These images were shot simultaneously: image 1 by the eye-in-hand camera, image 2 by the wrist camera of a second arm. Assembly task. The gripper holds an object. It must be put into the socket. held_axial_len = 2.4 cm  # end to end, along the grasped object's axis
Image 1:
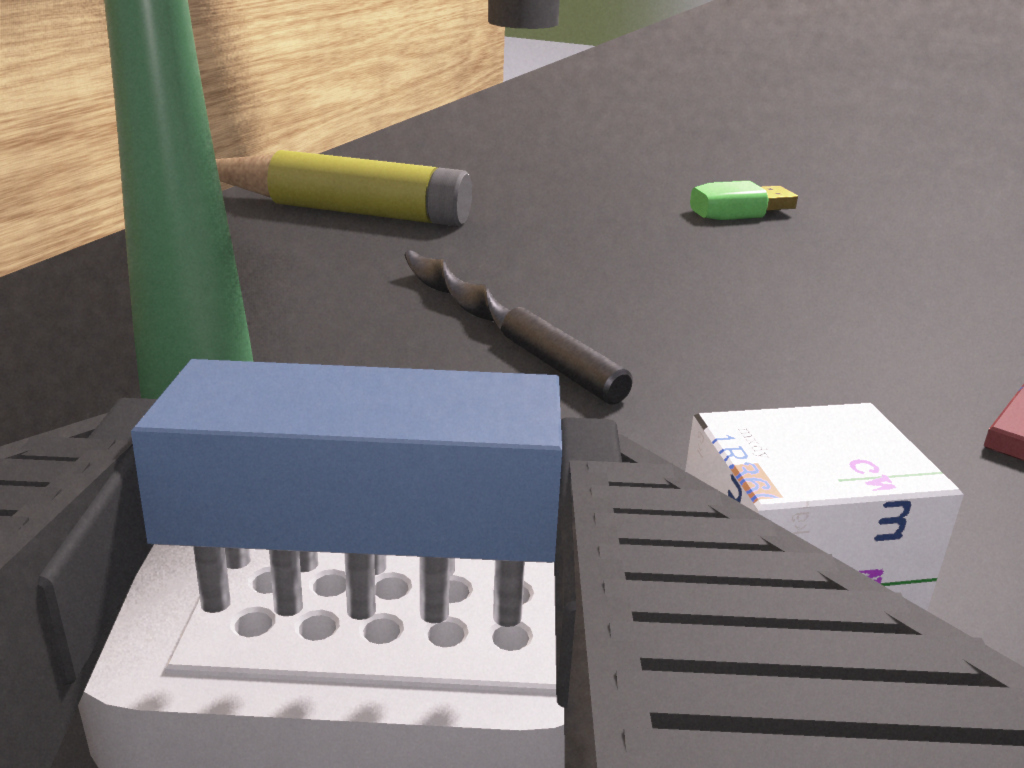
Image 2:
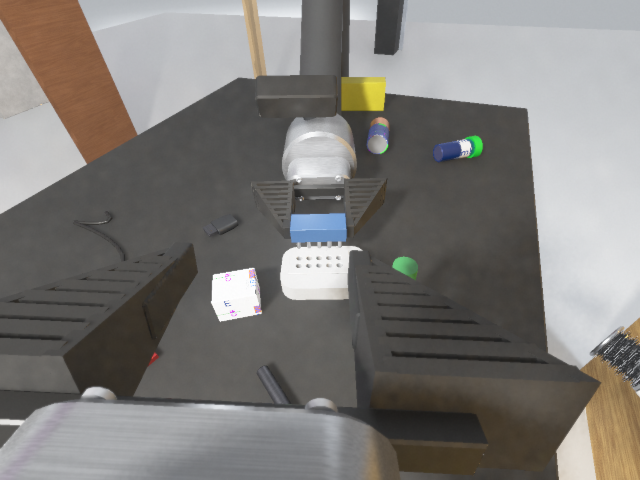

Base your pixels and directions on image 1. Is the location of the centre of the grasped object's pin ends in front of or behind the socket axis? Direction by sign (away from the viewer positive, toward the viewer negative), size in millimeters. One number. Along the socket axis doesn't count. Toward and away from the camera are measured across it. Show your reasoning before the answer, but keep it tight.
Image 1: lower end at (367, 588), socket at (386, 606)
Image 2: lower end at (319, 243), socket at (319, 261)
Let g be the gap along the axis, d the offset away from image 1's camera, and s the offset to the right in image 1
s ≈ -2.2 mm
In image 1 it looks 2.1 mm out along the axis: 0.75 g + 0.66 d + 0.01 s = 2.1
In image 2 it looks 14.4 mm out along the axis: 0.68 g - 0.73 d - 0.1 s = 14.4
Solving: g = 10.9 mm, d = -9.2 mm
Answer: -9.2
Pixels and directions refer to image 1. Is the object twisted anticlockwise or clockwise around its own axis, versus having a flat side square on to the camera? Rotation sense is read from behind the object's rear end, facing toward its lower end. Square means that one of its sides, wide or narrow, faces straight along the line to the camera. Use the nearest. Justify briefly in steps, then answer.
Across its lower end, its midline runs from (213, 581) to (521, 595)
Square to the camera, that would run from (207, 598) to (519, 578)
So it's rolled about 10° clockwise
Answer: clockwise
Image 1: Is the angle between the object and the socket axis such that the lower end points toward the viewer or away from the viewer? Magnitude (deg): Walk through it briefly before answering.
If it were straight, the object would be seen about 50° from end-on
It's seen about 53° from end-on
Its rear end leans 53 - 50 = 3° away from the viewer, so its lower end points toward the viewer
Answer: 3° toward
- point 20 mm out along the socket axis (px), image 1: (381, 475)
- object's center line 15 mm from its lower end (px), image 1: (363, 473)
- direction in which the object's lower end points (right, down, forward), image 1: [-0.04, 0.90, 0.42]
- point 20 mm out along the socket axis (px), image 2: (318, 243)
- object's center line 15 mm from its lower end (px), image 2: (318, 229)
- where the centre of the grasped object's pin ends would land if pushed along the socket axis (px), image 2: (319, 252)
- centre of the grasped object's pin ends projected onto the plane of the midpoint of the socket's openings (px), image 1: (370, 660)
